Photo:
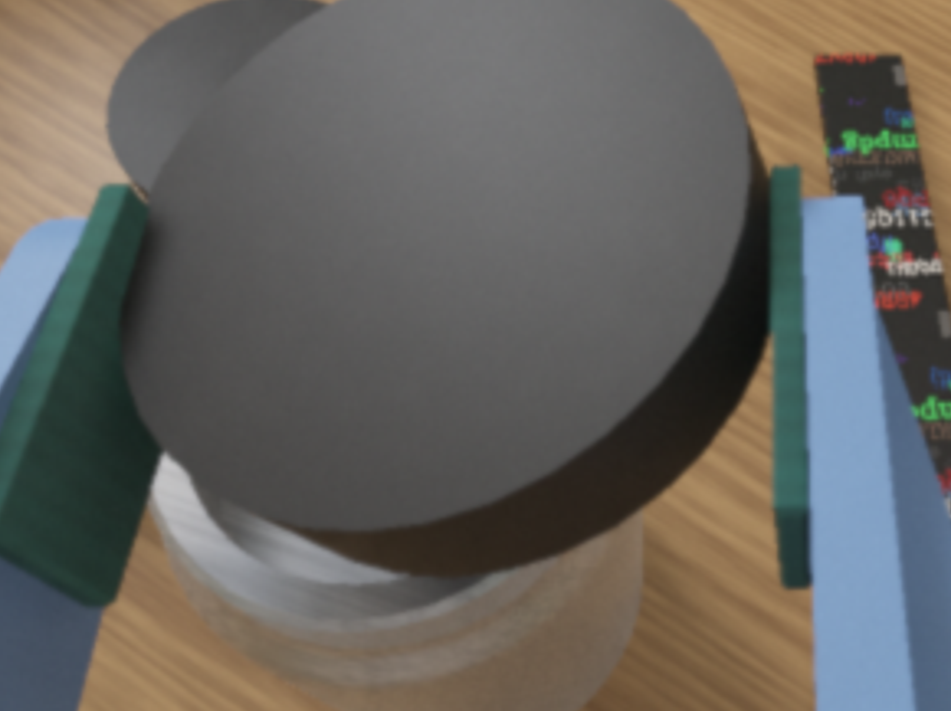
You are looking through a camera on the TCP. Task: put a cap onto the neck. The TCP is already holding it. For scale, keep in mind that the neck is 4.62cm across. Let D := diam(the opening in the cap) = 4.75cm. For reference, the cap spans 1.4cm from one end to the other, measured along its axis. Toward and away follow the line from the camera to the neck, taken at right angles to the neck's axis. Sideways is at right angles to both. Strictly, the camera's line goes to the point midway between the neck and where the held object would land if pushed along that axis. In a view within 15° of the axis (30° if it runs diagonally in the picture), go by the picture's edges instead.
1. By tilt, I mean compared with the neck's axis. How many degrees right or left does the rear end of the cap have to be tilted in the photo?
14.7° right.
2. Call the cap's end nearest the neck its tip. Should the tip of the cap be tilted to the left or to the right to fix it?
The tip should be tilted to the left.
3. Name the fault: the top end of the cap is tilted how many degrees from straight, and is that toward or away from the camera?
8.2 degrees away from the camera
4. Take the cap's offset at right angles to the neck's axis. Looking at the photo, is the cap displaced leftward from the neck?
No
